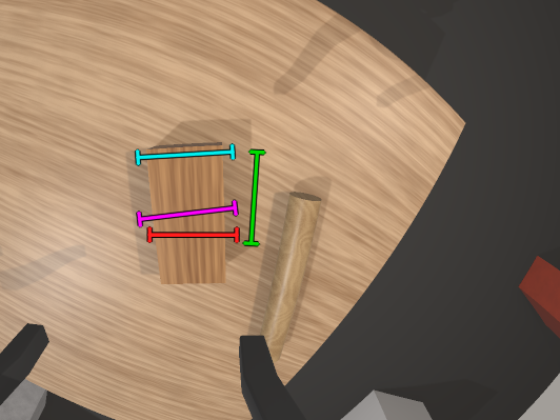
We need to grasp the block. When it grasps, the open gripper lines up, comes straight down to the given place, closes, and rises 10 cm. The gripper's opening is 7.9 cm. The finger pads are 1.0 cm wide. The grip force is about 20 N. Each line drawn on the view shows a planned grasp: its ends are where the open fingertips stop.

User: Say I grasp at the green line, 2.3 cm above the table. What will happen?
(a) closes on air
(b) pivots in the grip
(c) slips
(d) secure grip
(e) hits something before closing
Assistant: a
